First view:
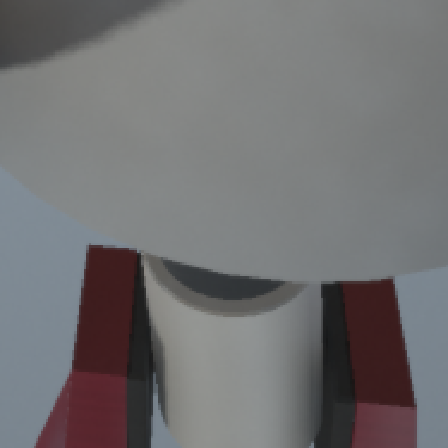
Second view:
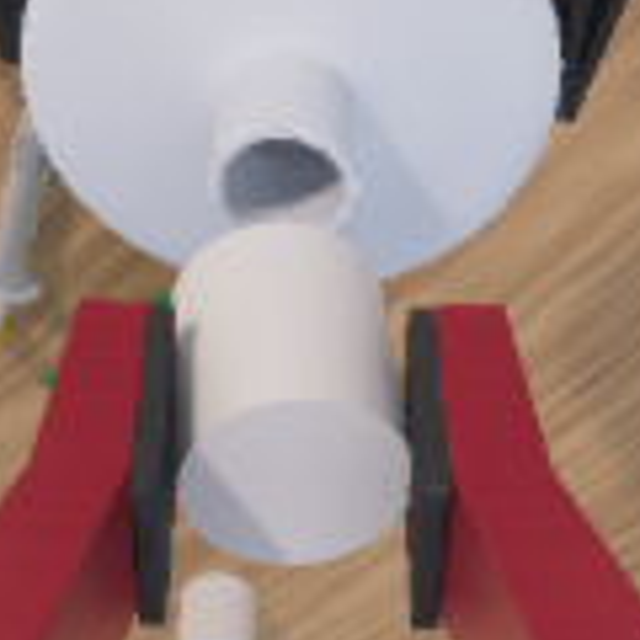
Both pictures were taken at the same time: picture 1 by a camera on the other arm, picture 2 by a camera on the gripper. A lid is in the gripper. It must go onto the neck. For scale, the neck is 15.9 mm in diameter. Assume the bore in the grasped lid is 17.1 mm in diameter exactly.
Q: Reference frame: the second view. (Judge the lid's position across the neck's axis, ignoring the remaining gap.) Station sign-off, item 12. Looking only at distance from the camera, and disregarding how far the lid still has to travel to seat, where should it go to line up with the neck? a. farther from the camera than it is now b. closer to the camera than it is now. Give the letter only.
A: b

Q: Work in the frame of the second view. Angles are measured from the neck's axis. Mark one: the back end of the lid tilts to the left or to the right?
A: right

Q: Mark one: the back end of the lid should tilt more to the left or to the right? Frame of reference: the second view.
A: left
